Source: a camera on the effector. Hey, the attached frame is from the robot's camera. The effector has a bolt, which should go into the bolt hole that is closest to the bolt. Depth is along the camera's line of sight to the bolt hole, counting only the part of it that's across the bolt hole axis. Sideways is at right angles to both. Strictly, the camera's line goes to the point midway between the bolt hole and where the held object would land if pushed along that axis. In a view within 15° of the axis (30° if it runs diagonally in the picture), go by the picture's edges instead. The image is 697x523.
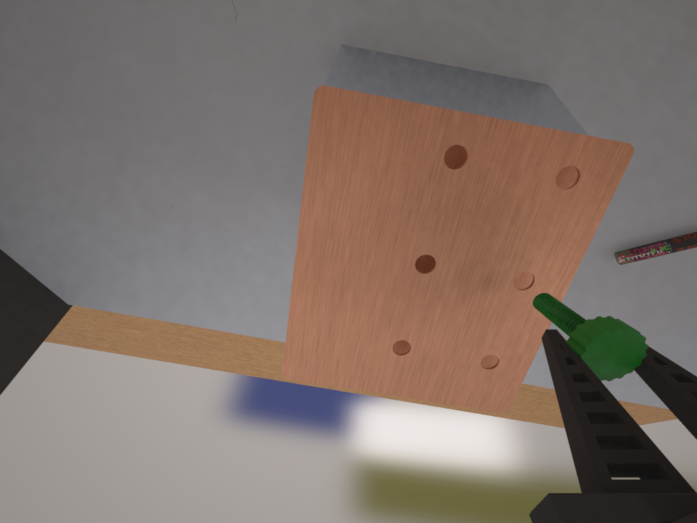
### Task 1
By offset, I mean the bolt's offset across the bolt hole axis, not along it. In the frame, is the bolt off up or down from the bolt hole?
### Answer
down
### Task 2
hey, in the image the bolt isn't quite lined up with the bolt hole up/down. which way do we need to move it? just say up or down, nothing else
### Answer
up
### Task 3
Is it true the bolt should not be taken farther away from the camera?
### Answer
Yes
